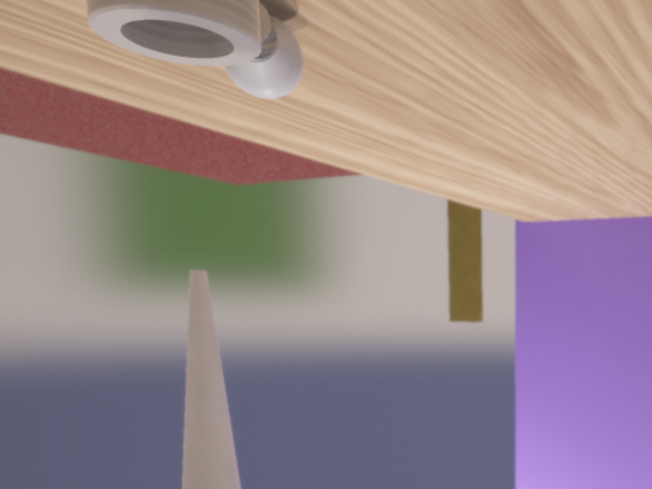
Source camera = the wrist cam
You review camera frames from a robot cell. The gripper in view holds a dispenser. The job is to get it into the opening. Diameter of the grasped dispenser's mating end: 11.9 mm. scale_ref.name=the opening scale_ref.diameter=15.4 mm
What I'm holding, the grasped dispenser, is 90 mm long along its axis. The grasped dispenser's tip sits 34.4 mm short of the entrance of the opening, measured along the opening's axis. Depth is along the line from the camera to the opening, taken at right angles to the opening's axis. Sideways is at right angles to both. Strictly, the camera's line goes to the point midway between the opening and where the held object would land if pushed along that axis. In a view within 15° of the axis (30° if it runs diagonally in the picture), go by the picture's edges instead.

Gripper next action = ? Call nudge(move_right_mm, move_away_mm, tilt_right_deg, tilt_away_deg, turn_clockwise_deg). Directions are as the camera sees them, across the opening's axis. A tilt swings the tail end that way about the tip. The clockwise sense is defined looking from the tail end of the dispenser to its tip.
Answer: nudge(-0.4, -0.8, 1, 0, 0)
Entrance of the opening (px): (179, 40)
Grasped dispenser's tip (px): (198, 270)
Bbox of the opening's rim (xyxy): [120, 19, 234, 58]
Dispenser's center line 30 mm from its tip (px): (209, 452)
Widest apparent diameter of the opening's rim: 115 px
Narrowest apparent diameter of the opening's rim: 34 px
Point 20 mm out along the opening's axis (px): (189, 176)
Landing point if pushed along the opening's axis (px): (182, 42)
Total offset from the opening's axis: 0.8 mm
